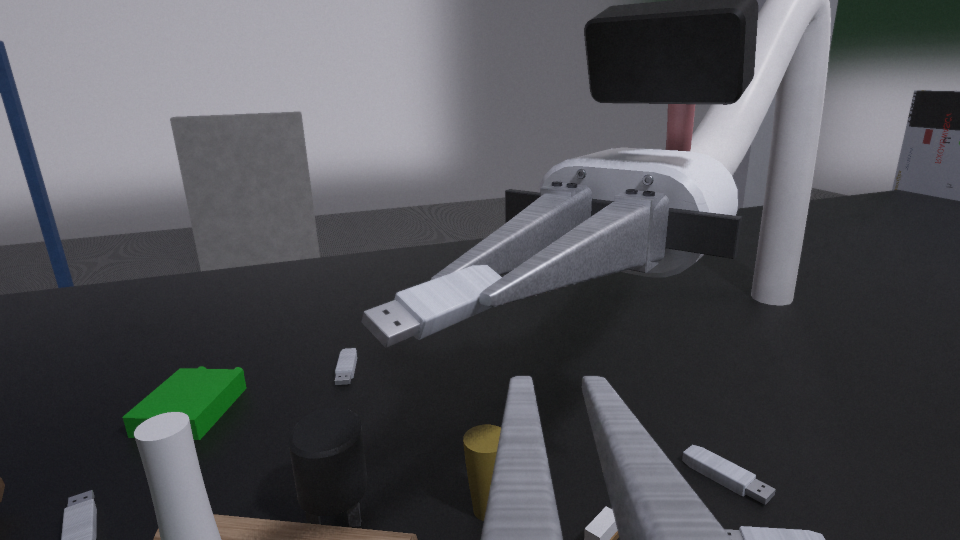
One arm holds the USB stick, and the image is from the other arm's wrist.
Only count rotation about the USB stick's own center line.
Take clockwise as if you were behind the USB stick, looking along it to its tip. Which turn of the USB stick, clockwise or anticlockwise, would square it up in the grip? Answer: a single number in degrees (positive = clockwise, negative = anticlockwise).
24.1
